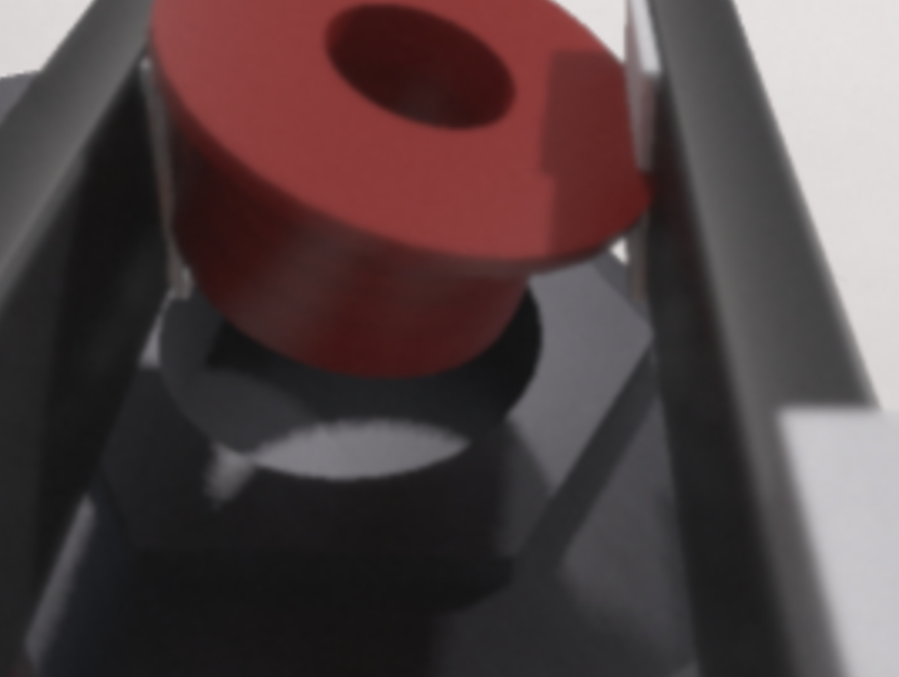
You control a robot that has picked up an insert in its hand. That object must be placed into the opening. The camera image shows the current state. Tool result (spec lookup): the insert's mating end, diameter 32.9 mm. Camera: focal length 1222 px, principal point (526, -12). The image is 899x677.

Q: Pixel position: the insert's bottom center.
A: (350, 232)
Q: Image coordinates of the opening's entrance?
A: (354, 321)
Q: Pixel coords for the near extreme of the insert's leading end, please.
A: (343, 373)
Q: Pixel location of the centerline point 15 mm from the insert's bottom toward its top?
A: (403, 106)
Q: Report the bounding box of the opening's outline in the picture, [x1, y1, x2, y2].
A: [158, 203, 542, 476]
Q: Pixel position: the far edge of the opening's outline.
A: (357, 203)
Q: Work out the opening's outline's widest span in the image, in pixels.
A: 385 px
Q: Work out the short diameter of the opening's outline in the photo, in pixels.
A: 273 px
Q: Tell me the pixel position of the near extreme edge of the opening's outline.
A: (351, 477)
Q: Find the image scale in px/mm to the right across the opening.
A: 9.9
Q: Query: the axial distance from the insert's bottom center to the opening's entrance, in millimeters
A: 16.1 mm
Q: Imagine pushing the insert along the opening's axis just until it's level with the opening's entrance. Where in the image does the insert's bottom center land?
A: (347, 362)
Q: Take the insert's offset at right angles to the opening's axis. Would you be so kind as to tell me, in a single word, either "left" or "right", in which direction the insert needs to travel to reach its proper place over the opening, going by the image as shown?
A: right
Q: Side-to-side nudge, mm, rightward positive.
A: 0.6 mm
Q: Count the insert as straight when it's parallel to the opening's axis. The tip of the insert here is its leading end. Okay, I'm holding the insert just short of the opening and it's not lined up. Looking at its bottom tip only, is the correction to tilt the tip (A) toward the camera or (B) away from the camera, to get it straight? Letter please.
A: A
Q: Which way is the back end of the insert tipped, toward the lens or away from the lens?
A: Toward the lens
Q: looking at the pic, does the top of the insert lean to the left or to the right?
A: right
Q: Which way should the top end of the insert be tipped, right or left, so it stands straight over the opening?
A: It should be tipped left.
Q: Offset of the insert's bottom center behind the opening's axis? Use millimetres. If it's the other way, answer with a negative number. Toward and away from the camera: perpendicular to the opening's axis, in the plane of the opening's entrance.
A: -5.6
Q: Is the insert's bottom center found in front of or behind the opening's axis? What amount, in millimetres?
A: In front, 5.6 mm
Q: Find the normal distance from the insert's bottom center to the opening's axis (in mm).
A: 5.6 mm
